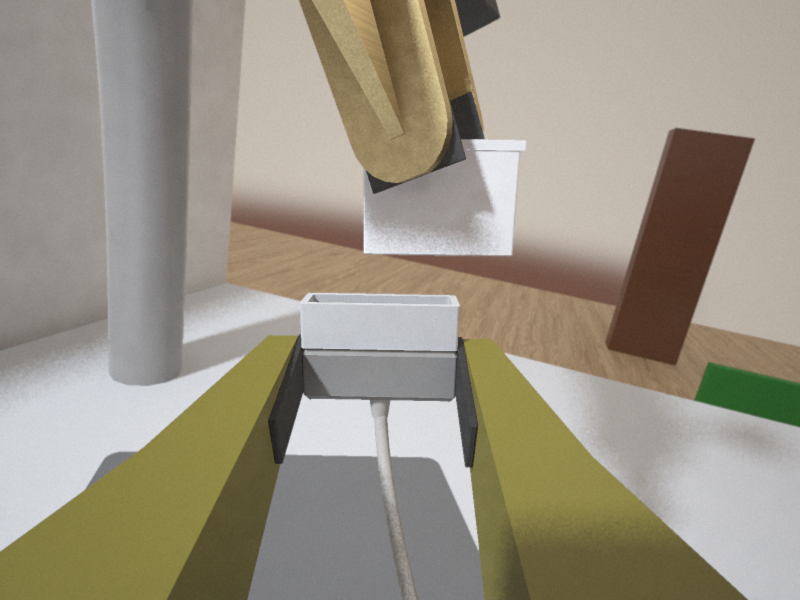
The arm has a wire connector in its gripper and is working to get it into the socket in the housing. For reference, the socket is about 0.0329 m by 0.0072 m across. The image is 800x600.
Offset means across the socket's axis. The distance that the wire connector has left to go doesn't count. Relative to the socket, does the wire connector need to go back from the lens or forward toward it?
Back from the lens, 1.6 mm.
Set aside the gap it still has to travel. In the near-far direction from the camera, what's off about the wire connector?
It's too near the camera.
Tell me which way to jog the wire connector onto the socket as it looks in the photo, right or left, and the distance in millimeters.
Left, 12.7 millimeters
